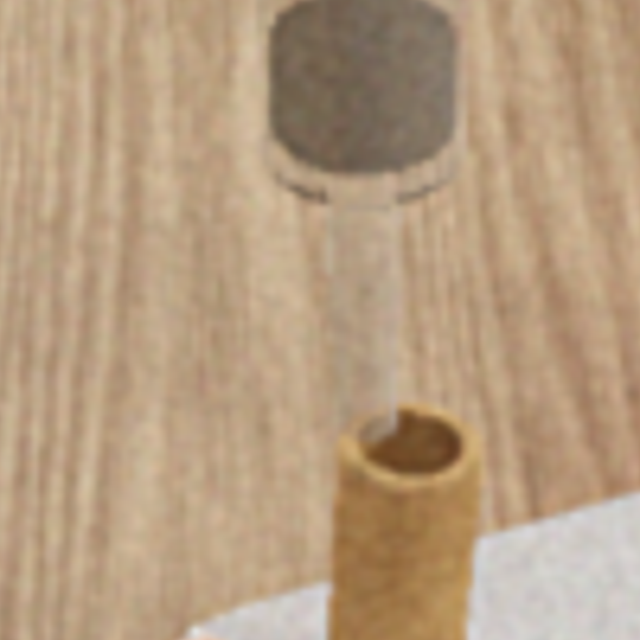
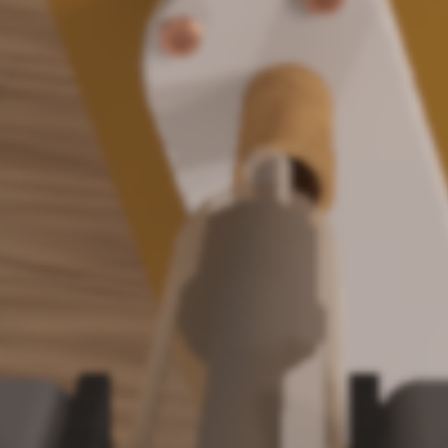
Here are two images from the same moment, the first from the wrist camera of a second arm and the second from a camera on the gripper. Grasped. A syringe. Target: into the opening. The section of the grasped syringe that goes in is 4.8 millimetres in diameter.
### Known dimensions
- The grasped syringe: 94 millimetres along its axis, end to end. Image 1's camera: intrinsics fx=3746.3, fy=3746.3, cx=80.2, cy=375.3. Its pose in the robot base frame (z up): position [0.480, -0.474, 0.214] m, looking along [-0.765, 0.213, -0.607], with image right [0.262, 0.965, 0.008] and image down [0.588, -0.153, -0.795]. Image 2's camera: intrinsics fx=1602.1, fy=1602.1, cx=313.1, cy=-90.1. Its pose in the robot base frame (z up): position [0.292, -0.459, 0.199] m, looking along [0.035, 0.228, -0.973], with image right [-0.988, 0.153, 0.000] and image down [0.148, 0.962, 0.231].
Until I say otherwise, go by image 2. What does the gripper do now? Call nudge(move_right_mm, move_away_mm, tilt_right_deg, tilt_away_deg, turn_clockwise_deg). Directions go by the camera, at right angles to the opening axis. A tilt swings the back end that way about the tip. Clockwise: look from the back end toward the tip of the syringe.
nudge(1.6, 3.3, 1, 4, 0)
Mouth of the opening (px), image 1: [411, 443]
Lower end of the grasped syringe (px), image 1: [365, 422]
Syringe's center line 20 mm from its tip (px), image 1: [363, 163]
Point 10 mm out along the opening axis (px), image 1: [421, 318]
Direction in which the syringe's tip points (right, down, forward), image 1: [0.05, 0.79, 0.62]
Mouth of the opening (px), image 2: [283, 190]
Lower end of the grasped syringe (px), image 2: [267, 168]
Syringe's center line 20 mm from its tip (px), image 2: [258, 255]
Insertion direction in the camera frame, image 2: [0.00, -0.23, 0.97]
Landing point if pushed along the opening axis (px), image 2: [268, 155]
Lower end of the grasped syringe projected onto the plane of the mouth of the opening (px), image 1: [362, 460]
